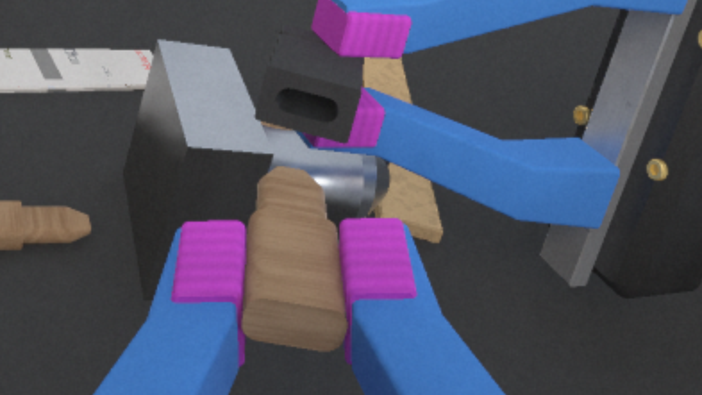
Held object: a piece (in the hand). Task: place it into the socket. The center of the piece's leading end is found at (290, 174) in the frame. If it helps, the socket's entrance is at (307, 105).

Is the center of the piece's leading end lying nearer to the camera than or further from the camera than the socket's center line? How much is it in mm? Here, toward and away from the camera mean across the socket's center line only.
7.8 mm further

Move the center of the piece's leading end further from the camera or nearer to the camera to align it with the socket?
nearer

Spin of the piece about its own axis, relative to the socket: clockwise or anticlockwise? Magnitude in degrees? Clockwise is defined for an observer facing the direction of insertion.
1 degree anticlockwise

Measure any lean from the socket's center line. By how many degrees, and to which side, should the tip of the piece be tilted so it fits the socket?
8° to the right

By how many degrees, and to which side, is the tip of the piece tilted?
8° to the left

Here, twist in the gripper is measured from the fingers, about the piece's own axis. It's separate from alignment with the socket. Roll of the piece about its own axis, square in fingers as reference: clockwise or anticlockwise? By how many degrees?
12 degrees clockwise

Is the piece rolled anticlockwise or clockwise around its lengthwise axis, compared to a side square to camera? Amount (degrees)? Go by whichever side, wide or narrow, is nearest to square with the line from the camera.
13 degrees clockwise
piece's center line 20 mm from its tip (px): (292, 245)
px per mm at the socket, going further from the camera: 5.2
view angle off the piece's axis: 30 degrees
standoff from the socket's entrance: 11.3 mm
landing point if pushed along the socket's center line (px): (297, 143)
